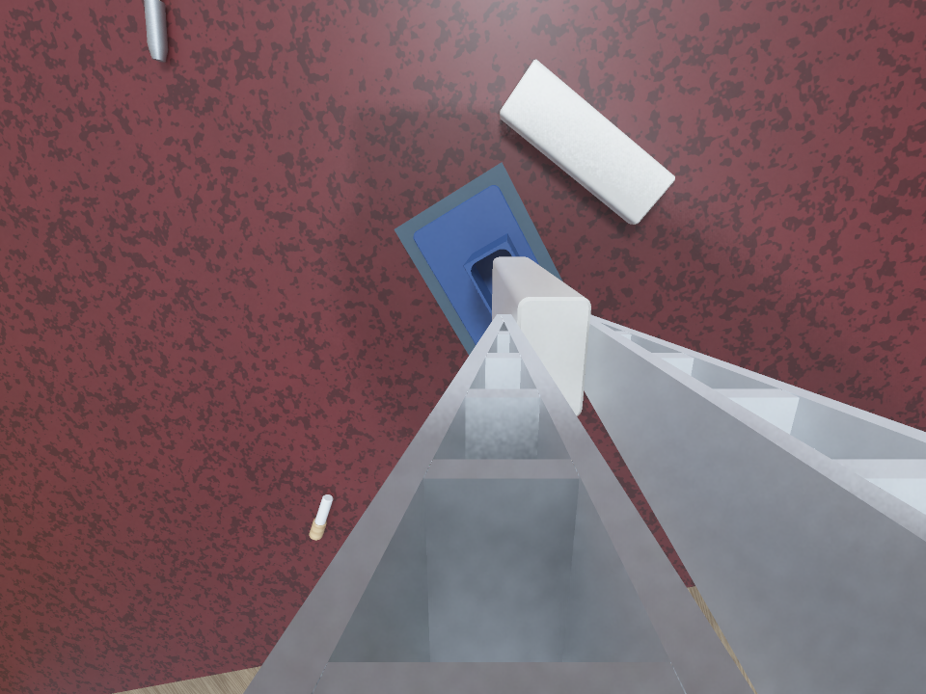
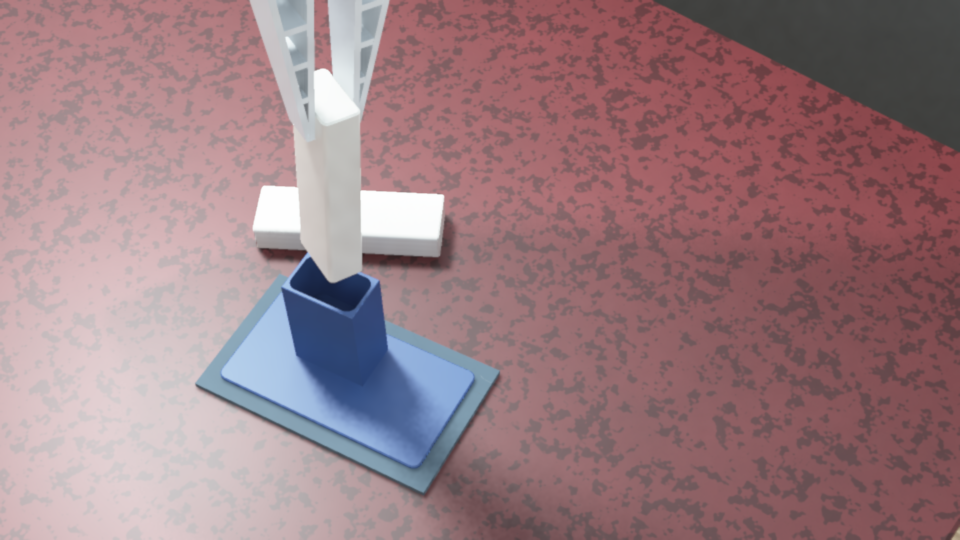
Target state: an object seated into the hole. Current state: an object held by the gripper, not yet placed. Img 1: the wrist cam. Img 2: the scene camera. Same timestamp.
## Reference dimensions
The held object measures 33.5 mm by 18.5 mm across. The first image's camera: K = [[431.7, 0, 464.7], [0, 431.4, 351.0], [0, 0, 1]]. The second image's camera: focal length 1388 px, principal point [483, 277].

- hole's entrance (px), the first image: [503, 288]
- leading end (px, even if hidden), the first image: [510, 291]
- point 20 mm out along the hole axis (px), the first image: [503, 295]
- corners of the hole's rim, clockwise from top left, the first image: [467, 267], [506, 245], [539, 308], [501, 328]
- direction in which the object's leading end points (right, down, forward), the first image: [0.00, -0.30, 0.95]
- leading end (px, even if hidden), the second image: [331, 255]
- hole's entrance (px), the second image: [330, 283]
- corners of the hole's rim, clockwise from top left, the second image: [310, 253], [375, 281], [350, 314], [285, 285]
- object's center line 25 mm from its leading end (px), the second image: [329, 221]
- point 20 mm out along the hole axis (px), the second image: [326, 259]
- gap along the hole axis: 18.4 mm
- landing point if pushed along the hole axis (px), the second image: [335, 278]
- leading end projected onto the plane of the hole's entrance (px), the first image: [510, 285]
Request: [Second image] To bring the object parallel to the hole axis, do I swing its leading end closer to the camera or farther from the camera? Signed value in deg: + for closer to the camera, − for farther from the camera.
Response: -3
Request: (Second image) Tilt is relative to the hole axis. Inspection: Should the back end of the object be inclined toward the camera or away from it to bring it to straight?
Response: The back end should be inclined 3° toward the camera.
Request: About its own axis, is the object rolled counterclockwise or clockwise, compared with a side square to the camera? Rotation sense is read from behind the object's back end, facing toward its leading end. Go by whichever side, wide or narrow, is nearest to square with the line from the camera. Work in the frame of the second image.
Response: counterclockwise
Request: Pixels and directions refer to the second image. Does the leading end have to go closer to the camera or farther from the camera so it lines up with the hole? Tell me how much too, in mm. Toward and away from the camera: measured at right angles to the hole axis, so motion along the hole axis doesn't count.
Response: 2.8 mm closer
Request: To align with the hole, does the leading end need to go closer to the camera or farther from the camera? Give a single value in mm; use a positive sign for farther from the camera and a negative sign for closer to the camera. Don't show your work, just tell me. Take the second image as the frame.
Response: -2.8
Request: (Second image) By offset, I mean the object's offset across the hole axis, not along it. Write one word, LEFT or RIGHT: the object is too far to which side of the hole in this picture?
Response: RIGHT
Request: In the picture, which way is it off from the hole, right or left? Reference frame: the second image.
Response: right
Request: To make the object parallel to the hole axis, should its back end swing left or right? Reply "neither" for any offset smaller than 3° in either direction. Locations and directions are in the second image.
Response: left
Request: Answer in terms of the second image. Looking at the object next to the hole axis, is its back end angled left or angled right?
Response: right
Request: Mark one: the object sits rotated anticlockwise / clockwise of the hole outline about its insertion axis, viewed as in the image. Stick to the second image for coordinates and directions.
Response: clockwise
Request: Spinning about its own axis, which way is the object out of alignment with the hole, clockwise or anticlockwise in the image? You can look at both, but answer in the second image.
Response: It's out clockwise.
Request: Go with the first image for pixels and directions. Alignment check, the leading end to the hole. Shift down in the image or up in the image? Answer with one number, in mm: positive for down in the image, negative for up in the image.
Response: 1.7
